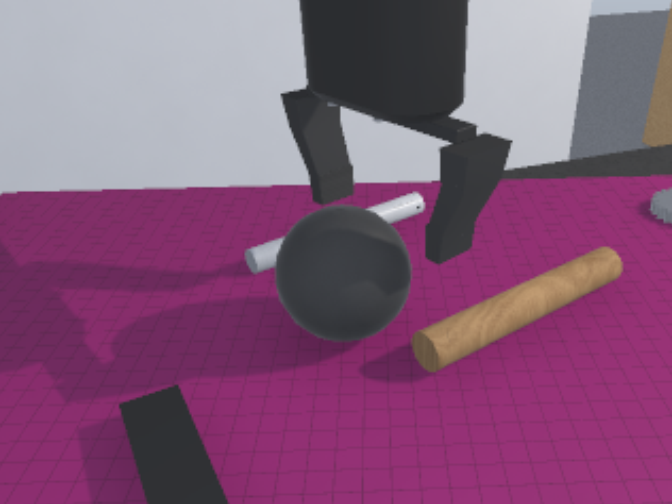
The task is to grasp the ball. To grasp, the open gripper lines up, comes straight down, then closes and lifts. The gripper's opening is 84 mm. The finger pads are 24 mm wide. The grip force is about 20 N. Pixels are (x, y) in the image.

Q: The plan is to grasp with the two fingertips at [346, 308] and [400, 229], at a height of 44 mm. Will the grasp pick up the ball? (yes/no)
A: yes
